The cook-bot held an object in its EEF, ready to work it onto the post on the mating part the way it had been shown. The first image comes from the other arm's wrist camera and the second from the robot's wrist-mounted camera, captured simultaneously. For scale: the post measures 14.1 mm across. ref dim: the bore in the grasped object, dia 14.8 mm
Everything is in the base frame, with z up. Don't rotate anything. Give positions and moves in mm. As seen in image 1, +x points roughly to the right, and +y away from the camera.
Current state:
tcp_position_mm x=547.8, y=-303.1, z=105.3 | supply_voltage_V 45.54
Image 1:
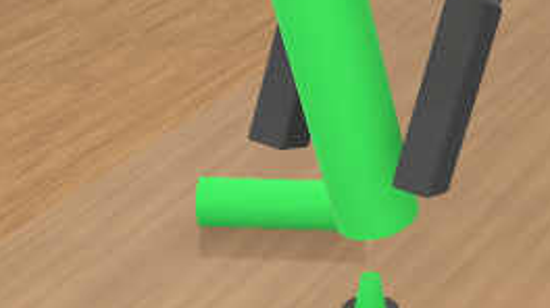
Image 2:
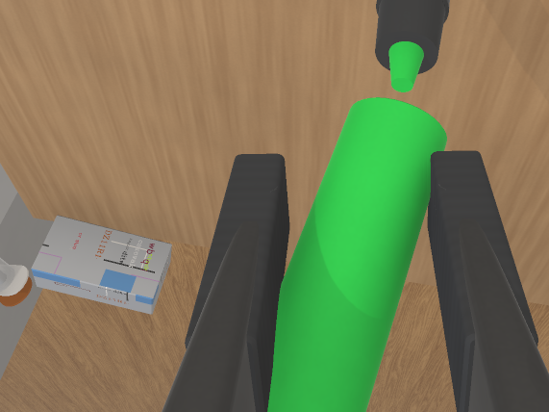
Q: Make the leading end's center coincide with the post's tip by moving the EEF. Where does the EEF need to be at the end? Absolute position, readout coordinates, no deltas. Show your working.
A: Now at x=547.8, y=-303.1, z=105.3
Move by x=-1.4, y=-3.2, z=-12.8
x: 547.8 - 1.4 = 546.4
y: -303.1 - 3.2 = -306.3
z: 105.3 - 12.8 = 92.5
So: x=546.4, y=-306.3, z=92.5
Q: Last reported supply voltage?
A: 45.54 V
